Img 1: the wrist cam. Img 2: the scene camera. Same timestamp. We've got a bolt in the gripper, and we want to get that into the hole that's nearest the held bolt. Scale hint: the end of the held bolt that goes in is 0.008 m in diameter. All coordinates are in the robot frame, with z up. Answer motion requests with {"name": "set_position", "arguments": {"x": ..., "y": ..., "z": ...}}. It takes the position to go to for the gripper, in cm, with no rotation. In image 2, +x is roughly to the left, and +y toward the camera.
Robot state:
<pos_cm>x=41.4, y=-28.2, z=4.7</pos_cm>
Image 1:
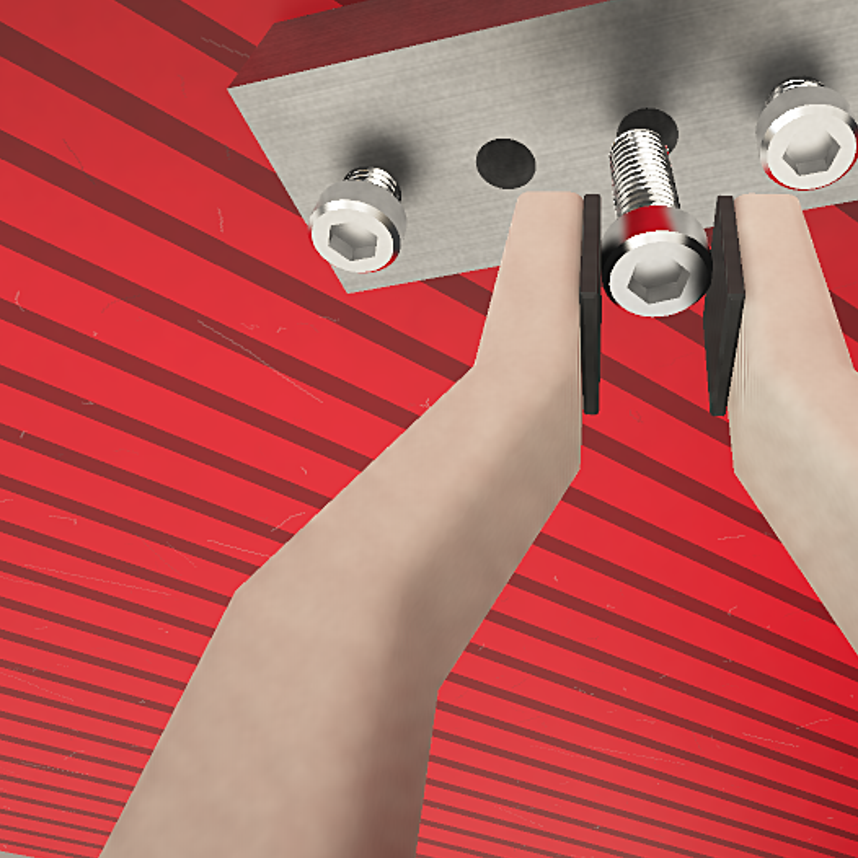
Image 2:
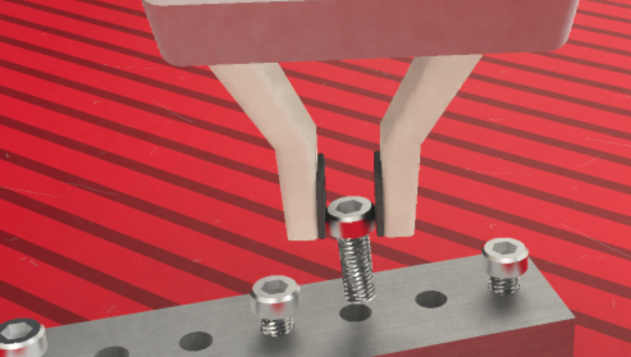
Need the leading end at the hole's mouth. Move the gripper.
{"name": "set_position", "arguments": {"x": 41.5, "y": -28.2, "z": 4.2}}
